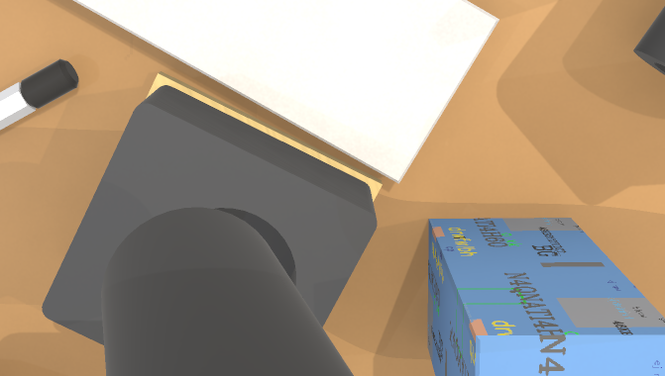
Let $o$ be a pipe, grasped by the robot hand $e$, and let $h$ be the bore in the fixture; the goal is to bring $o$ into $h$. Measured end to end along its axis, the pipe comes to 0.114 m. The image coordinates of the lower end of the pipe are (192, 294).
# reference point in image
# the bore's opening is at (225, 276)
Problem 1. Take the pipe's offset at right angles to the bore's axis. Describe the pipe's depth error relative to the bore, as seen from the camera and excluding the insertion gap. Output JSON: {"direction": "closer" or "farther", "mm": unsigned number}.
{"direction": "closer", "mm": 10.3}
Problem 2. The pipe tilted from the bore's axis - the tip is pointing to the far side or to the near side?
Far side
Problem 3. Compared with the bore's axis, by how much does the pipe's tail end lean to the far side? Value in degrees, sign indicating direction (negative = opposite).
-5
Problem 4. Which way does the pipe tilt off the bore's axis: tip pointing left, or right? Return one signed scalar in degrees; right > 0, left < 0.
-14
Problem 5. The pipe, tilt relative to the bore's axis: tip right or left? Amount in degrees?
Left, 14°
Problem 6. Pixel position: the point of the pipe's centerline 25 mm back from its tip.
(214, 357)
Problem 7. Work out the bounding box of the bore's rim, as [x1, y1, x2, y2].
[154, 208, 296, 343]
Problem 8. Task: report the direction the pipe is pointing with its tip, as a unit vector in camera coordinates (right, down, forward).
[-0.21, -0.19, 0.96]
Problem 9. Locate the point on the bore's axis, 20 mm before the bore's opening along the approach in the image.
(214, 313)
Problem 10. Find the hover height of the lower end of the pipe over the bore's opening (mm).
39.9 mm
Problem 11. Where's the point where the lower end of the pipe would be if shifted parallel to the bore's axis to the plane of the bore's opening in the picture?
(218, 224)
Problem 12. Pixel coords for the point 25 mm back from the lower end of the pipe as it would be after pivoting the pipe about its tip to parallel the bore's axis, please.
(168, 359)
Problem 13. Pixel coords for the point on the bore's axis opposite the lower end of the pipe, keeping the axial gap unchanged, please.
(201, 358)
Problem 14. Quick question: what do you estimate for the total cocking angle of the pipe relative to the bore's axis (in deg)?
14°
